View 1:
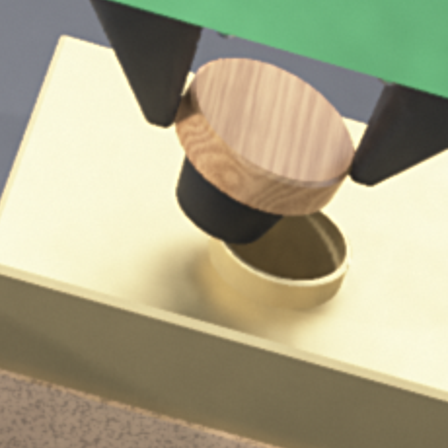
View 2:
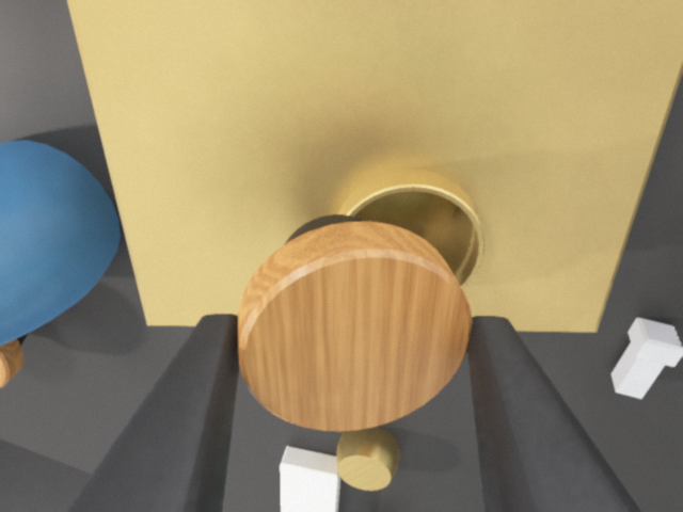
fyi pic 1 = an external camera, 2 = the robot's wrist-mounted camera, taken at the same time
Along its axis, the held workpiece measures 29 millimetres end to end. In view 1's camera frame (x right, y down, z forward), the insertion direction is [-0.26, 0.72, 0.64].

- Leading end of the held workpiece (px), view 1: [221, 207]
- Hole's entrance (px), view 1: [284, 236]
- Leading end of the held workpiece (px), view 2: [333, 262]
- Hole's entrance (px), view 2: [408, 253]
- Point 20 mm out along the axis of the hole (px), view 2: [416, 310]
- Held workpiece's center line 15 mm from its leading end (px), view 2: [345, 303]
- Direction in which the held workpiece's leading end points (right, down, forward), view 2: [-0.17, -0.54, 0.83]
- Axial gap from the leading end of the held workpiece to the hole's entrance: 3.4 mm
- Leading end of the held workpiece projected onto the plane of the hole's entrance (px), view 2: [334, 254]
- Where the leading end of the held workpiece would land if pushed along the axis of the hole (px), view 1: [217, 218]
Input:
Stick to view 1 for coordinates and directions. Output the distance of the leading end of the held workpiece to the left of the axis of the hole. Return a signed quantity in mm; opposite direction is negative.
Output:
16.5
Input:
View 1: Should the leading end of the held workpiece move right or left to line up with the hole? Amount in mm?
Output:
16.5 mm right
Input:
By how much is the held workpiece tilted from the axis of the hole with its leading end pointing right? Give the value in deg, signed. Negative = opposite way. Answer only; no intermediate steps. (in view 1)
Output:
-11
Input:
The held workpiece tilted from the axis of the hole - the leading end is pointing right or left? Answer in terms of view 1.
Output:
Left
